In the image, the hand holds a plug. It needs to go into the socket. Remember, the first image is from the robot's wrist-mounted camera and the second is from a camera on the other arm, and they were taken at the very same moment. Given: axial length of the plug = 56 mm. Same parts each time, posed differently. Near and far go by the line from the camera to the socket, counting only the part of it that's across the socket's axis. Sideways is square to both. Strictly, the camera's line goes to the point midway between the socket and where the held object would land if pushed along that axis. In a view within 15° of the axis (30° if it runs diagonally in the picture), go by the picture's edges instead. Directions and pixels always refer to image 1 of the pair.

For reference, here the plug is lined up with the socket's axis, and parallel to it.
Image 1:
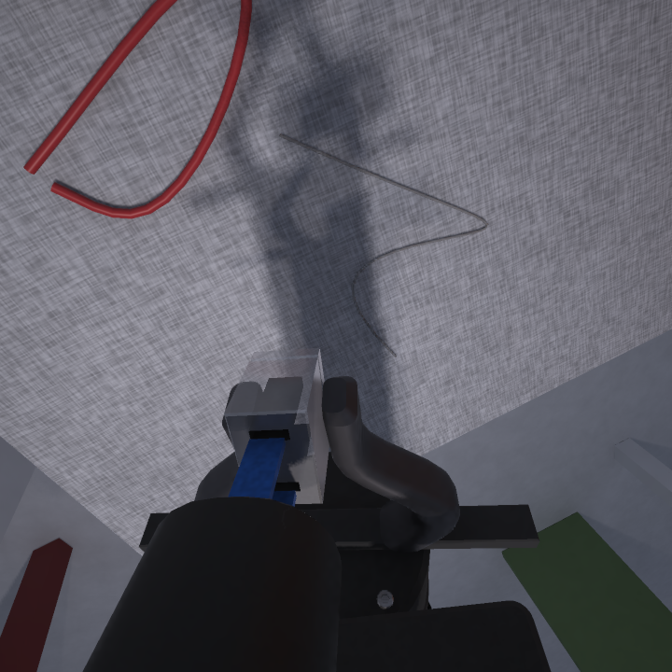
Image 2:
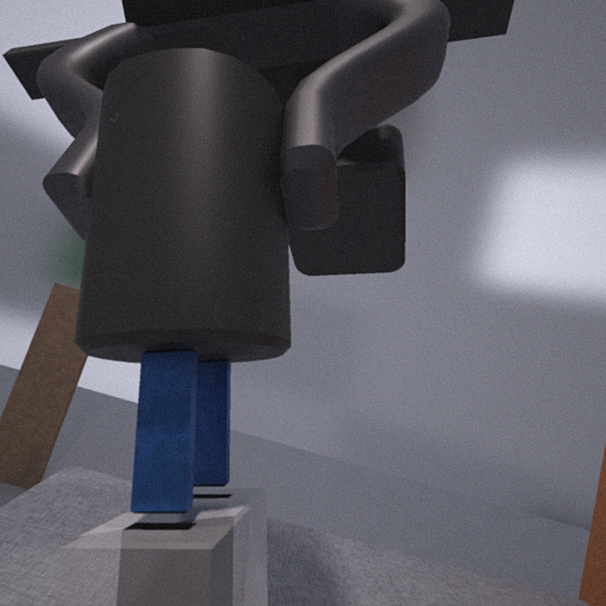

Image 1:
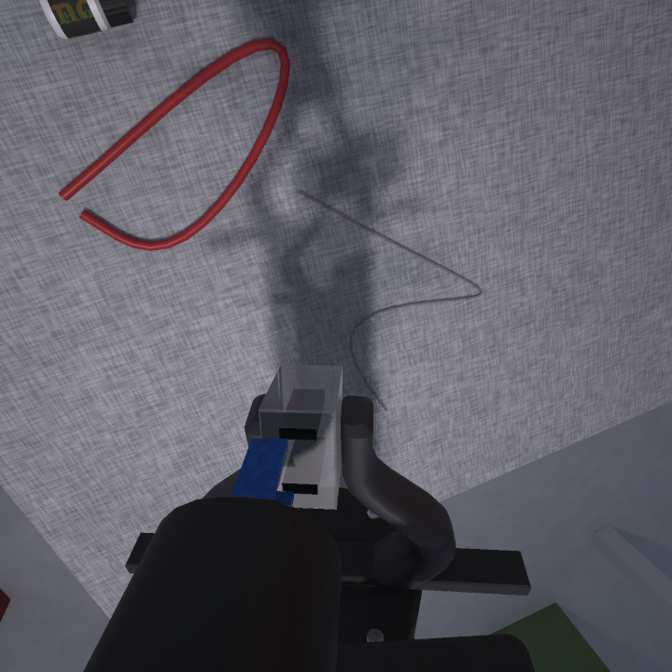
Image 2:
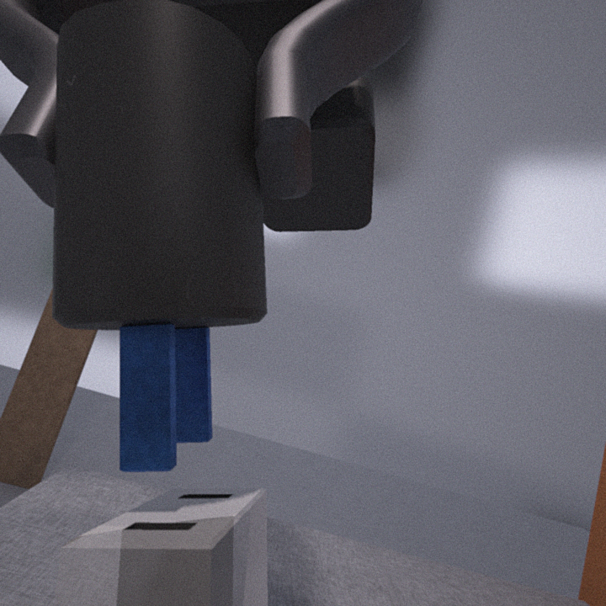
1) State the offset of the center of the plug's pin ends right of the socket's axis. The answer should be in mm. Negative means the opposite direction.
-4.2

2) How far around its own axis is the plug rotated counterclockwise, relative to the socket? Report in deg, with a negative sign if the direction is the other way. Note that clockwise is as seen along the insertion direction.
1.2
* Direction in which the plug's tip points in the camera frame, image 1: [0.07, -0.45, 0.89]
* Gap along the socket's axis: 5.9 mm

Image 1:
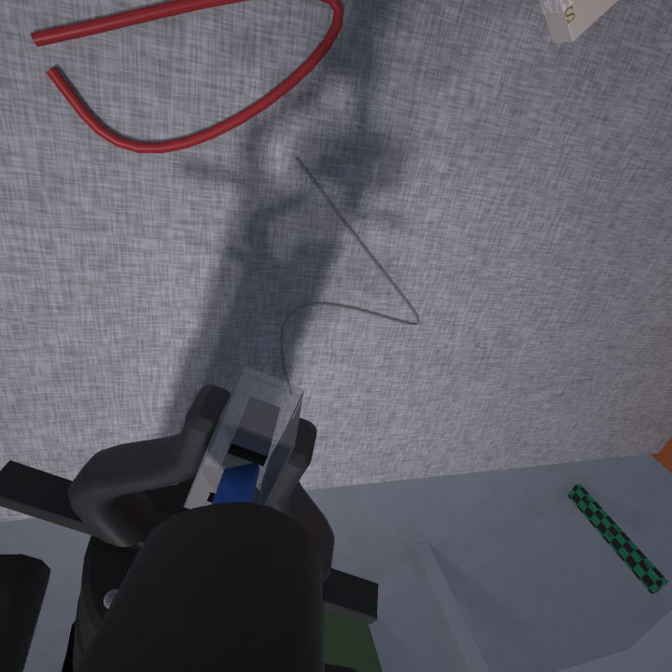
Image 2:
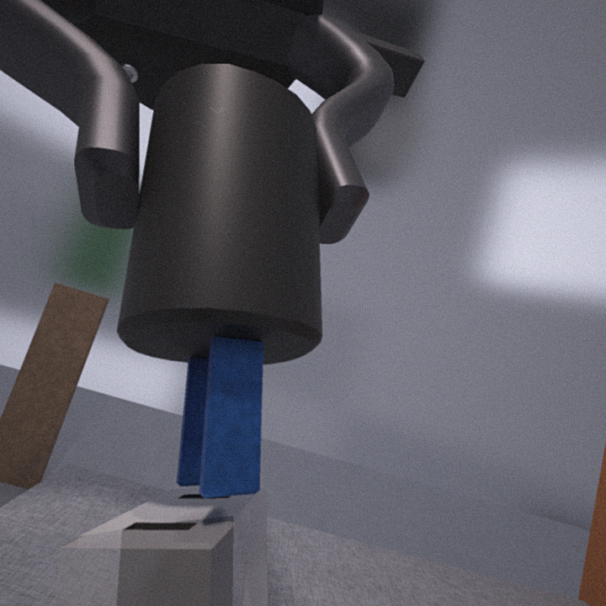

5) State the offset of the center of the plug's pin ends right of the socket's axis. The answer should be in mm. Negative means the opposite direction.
3.6

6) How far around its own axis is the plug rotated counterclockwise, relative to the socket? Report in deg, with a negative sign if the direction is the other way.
35.2
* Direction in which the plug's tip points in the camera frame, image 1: [-0.04, -0.28, 0.96]
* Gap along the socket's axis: 2.3 mm

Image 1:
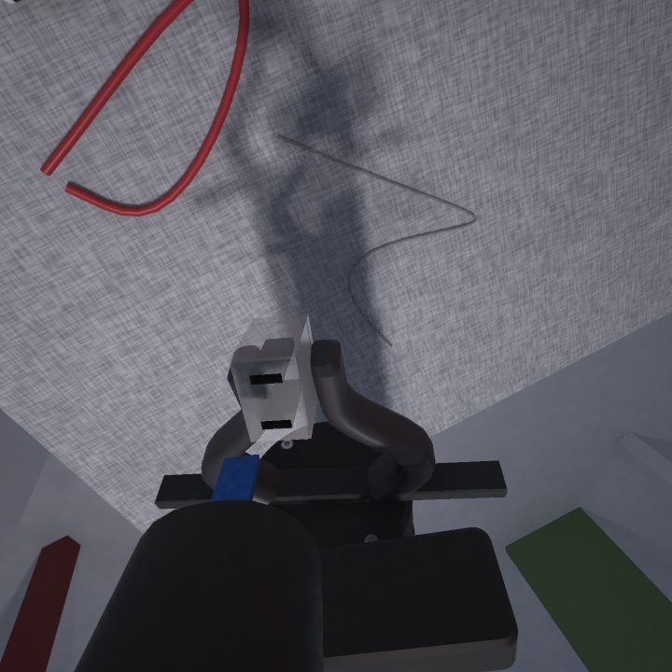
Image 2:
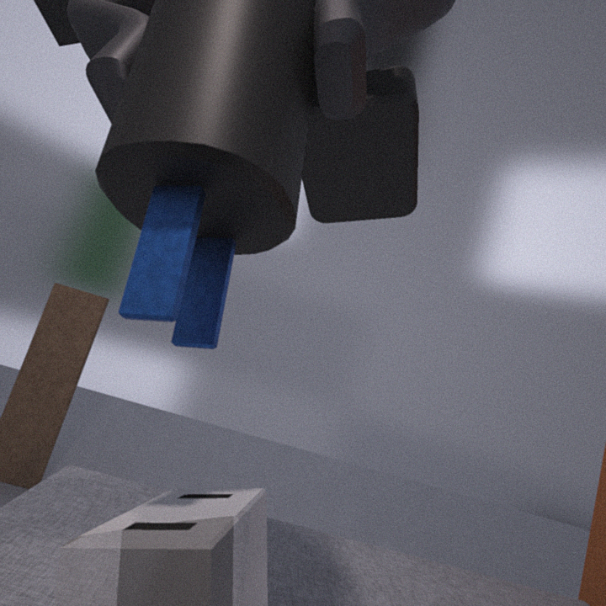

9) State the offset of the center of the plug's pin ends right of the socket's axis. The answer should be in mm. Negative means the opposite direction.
1.1

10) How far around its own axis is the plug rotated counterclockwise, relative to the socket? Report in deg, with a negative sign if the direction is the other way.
-0.8
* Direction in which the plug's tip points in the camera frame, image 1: [-0.05, -0.34, 0.94]
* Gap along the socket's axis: 20.9 mm

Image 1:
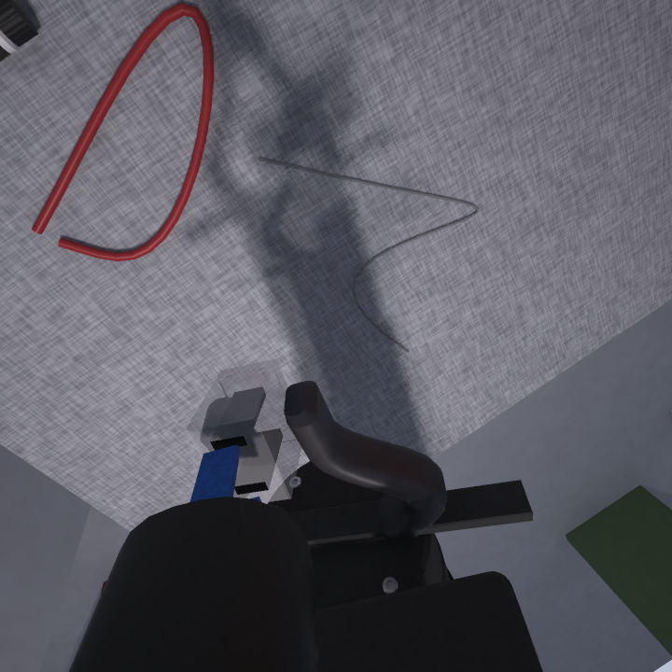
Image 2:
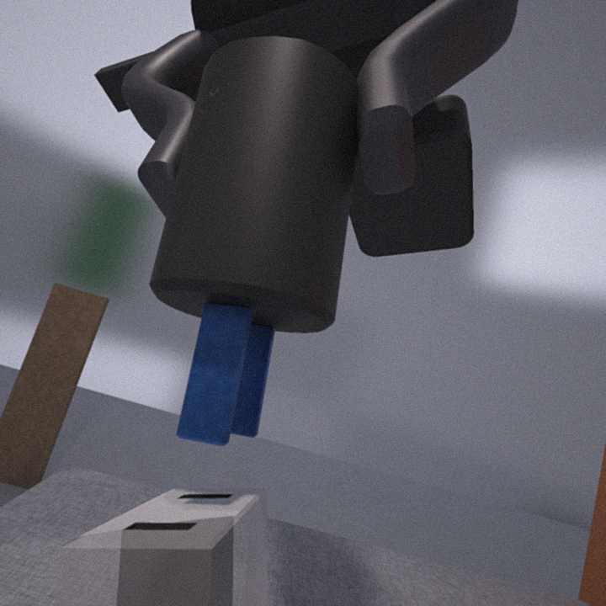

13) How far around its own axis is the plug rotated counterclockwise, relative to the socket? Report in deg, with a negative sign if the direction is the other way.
-2.2
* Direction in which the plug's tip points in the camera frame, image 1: [-0.11, -0.40, 0.91]
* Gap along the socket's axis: 7.8 mm
